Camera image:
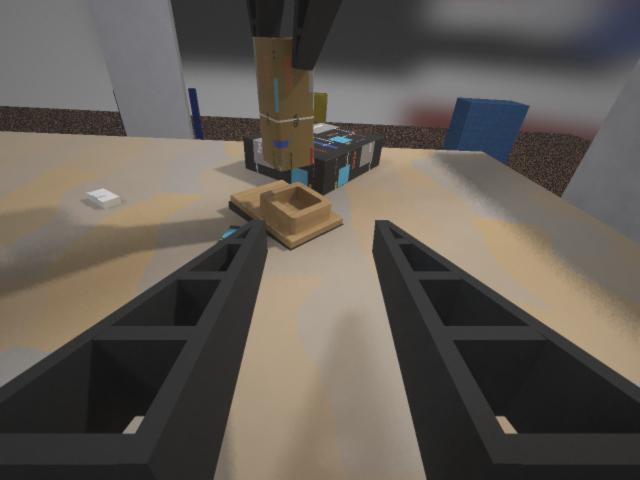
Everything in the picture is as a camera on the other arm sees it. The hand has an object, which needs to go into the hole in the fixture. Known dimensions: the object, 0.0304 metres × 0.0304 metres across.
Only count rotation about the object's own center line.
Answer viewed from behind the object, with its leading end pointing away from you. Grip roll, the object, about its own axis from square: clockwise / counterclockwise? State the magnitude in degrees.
clockwise, 11 deg

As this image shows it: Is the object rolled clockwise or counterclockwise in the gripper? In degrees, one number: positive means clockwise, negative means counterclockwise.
+11
